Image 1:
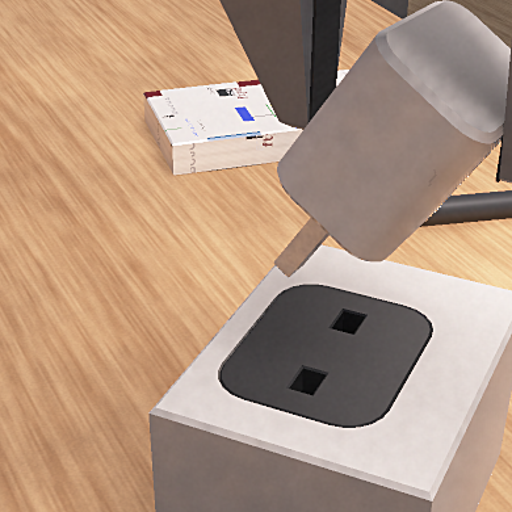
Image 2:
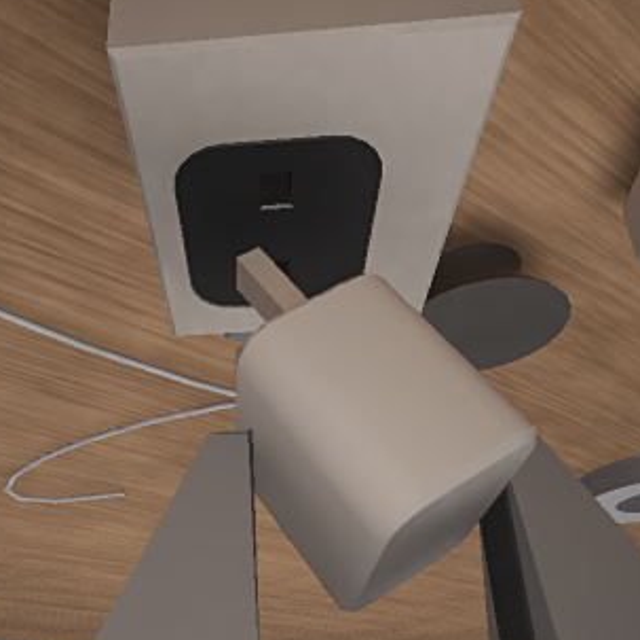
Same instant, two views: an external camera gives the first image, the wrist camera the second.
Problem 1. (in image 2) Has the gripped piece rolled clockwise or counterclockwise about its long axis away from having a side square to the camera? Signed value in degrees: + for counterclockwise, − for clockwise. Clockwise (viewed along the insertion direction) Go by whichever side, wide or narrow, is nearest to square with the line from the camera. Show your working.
Across its tip, its midline runs from (234, 319) to (254, 309)
Square to the camera, that would run from (235, 322) to (253, 306)
So it's rolled about 27° clockwise
Answer: -27
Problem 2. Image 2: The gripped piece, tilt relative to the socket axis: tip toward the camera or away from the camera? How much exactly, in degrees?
Away, 4°
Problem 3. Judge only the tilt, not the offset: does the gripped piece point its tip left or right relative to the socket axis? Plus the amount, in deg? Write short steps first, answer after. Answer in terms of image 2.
Tip at (244, 314)
30 mm back along its center line: (354, 443)
If it were straight, that would be at (248, 480)
The difference has a component of 107.1 px right
At about 6.72 px/mm, that's 107.1 / 6.72 = 15.9 mm
Its back end leans asin(15.9 / 30) = 32° that way, so its tip points left
Answer: Left, 32°
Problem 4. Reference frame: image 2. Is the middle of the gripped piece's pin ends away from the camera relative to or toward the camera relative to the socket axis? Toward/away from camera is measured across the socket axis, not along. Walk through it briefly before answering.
Image 2: tip at (244, 314), socket at (276, 235)
Image 1: tip at (312, 244), socket at (328, 349)
Let g be the gap along the axis, d the offset away from image 2's camera, and s the offset to the right in image 2
s ≈ -6.2 mm
In image 2 it looks 12.0 mm out along the axis: 0.75 g + 0.66 d + 0.02 s = 12.0
In image 1 it looks 20.3 mm out along the axis: 0.81 g - 0.56 d - 0.19 s = 20.3
Solving: g = 20.3 mm, d = -4.7 mm
Answer: Toward
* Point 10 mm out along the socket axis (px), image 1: (331, 308)
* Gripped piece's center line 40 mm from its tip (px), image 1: (439, 96)
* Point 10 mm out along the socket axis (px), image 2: (278, 279)
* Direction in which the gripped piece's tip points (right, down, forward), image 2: [-0.52, -0.73, 0.43]
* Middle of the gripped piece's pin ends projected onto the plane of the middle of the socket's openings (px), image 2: (241, 219)
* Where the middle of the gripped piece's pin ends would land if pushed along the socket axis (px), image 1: (308, 329)
